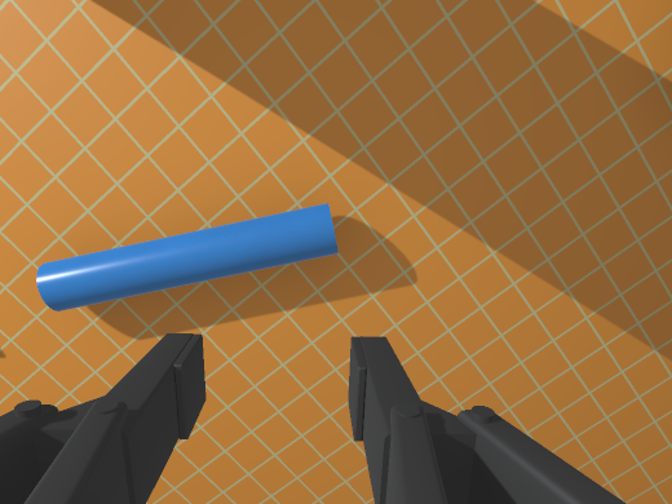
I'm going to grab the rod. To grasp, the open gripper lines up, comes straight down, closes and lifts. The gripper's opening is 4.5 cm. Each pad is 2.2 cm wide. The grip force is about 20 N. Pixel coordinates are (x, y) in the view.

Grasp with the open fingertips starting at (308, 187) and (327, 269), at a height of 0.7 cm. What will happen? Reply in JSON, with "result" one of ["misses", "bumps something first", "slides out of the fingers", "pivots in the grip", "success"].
{"result": "success"}
